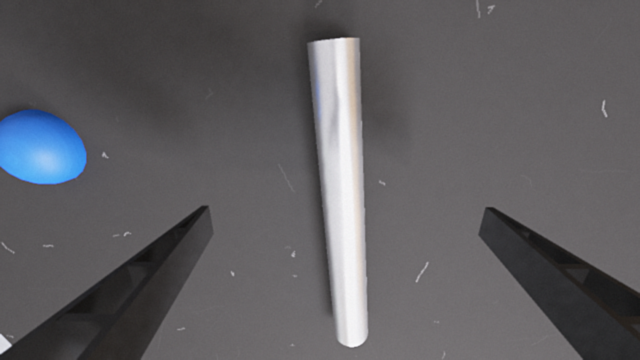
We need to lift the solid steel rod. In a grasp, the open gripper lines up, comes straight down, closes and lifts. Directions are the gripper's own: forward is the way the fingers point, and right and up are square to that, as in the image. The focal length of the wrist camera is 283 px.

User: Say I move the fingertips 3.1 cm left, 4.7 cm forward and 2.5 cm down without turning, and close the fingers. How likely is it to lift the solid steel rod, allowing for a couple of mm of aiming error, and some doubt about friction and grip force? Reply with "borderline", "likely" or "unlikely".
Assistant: likely

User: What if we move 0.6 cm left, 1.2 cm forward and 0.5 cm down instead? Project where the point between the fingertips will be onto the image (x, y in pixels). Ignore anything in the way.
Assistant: (329, 215)

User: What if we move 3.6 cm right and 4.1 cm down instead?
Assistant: (422, 299)

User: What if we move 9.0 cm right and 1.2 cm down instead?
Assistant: (566, 246)

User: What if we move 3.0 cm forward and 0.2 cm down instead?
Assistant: (341, 192)

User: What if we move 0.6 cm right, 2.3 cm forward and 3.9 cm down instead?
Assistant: (350, 262)

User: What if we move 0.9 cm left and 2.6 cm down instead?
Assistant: (322, 272)

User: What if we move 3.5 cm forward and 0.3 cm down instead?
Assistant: (340, 190)
